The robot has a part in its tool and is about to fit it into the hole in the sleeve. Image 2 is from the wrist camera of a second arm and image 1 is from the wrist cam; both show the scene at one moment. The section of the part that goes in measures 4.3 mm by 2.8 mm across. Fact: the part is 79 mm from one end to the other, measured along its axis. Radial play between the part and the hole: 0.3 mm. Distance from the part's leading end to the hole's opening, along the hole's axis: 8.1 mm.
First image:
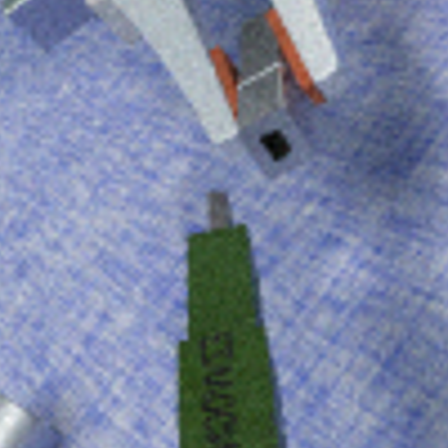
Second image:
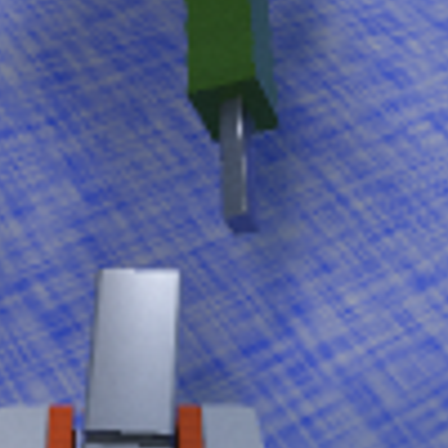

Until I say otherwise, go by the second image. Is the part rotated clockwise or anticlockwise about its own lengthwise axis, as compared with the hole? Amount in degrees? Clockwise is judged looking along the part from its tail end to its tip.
Hard to tell from this view: probably between 34 degrees clockwise and 4 degrees anticlockwise. I'd look again from closer, or from another side.
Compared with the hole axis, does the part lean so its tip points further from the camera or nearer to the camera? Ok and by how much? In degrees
nearer, 2 degrees
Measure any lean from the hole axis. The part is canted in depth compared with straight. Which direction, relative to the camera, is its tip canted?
Toward the camera
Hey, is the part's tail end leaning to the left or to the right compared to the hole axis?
left
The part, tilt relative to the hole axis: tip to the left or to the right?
right
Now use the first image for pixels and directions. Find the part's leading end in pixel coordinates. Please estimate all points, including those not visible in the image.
[219, 201]
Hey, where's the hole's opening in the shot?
[276, 145]
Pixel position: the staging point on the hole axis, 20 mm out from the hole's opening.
[278, 215]
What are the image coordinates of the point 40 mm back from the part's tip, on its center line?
[231, 389]
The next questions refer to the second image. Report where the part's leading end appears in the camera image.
[240, 225]
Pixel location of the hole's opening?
[141, 293]
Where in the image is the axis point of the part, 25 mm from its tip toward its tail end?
[230, 40]
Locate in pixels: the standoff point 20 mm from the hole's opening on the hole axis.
[153, 124]
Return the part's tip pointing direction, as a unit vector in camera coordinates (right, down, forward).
[-0.02, 0.86, -0.51]
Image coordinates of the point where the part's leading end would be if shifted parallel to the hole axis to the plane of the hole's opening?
[239, 297]
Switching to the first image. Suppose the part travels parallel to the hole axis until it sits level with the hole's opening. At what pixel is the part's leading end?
[221, 174]
